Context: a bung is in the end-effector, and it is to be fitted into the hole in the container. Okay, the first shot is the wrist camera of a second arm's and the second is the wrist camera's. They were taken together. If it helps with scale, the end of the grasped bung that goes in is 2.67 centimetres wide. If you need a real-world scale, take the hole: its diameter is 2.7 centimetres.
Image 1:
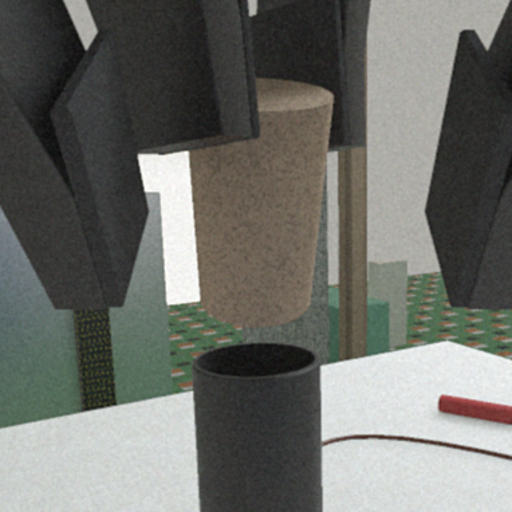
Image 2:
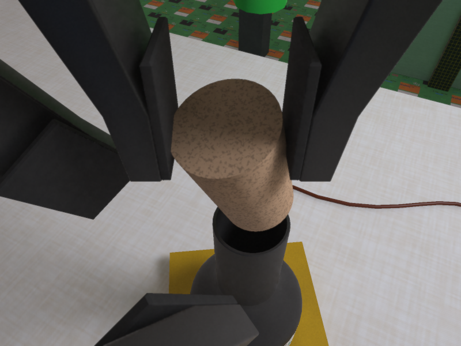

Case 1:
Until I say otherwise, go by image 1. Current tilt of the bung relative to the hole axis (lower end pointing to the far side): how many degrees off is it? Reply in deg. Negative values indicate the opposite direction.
20
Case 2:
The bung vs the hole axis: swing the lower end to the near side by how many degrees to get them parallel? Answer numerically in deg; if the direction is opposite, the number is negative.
20
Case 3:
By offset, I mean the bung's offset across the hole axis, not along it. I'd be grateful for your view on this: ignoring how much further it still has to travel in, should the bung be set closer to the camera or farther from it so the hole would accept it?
closer
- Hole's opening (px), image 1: (256, 358)
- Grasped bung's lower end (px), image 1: (255, 297)
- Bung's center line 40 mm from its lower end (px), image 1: (258, 119)
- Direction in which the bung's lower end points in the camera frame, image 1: [-0.04, 0.86, 0.50]
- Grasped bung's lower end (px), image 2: (257, 196)
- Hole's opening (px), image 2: (251, 221)
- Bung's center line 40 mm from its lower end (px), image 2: (228, 136)
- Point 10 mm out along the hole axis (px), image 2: (252, 205)
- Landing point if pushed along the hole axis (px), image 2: (255, 219)
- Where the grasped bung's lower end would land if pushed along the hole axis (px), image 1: (257, 356)
